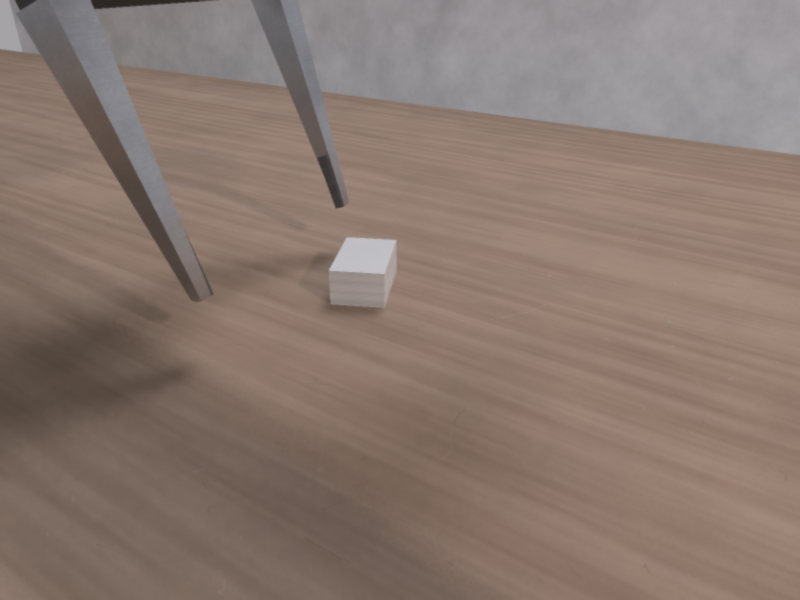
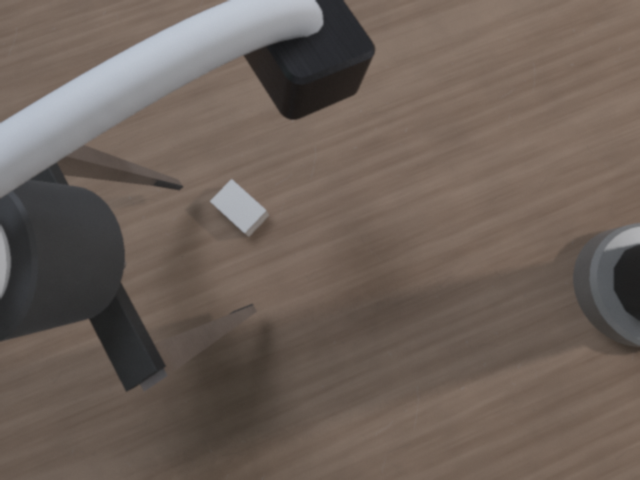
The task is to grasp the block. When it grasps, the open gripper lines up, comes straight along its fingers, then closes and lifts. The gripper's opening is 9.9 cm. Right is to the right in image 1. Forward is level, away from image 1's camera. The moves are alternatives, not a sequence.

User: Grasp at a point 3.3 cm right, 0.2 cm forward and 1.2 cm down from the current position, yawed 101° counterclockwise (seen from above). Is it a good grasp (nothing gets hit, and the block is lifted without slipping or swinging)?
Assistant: Yes.

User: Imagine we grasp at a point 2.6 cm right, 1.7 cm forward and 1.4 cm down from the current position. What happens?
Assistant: It slips out as the fingers close.

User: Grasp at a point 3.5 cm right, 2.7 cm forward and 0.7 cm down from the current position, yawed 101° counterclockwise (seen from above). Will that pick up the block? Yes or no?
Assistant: No

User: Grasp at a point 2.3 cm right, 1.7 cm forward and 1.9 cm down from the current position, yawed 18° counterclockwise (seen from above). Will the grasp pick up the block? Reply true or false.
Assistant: false
